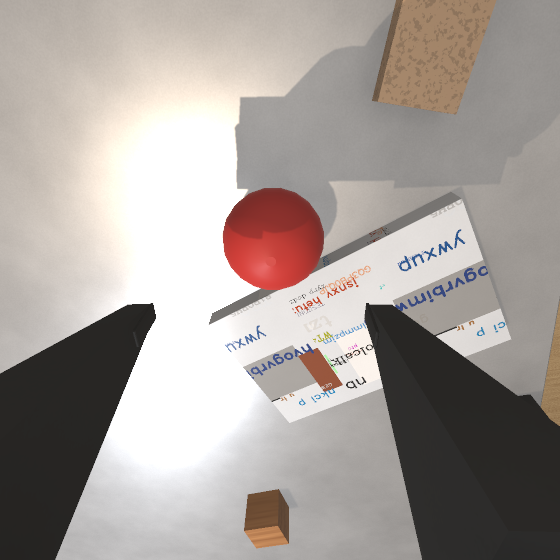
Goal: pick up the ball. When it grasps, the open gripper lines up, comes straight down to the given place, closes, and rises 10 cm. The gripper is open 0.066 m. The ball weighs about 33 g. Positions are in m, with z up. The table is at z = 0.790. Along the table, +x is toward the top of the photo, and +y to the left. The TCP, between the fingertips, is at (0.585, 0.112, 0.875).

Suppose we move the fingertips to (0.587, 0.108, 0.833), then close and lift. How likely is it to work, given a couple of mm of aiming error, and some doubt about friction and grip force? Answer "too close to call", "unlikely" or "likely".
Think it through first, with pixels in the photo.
Open fingertips: (196, 250) and (354, 250)
Their height above the table: 0.043 m
Way in: clear.
The fingers overlap it by 0.004 m from their tips.
They meet a corner or a slope.
That's too steep for friction to hold.
Answer: unlikely
